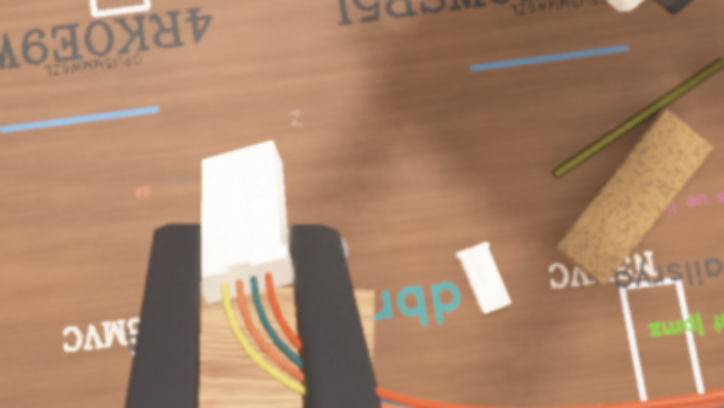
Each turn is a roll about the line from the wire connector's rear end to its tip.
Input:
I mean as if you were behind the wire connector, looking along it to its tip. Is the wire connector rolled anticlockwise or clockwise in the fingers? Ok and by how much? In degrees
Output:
20° anticlockwise
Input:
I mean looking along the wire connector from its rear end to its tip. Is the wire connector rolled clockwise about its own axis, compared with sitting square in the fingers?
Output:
no
